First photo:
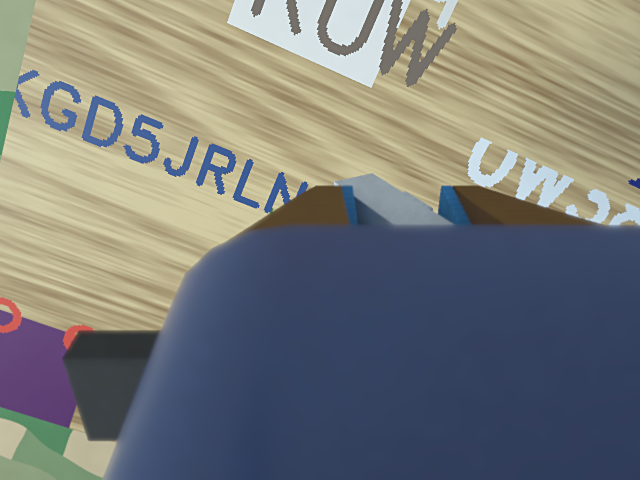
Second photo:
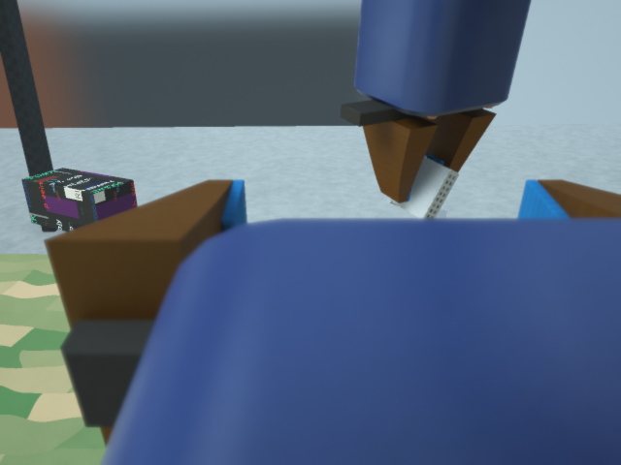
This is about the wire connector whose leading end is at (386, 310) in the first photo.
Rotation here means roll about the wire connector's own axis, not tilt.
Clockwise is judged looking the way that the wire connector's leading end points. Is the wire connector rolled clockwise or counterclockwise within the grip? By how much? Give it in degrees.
28 degrees counterclockwise
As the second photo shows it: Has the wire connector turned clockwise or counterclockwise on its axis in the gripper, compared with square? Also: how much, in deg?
28 degrees clockwise
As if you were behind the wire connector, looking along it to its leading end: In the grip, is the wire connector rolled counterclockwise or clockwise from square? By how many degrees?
28 degrees counterclockwise
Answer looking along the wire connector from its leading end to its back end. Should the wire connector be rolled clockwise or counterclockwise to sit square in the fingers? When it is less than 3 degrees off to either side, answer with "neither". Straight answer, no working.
Counterclockwise
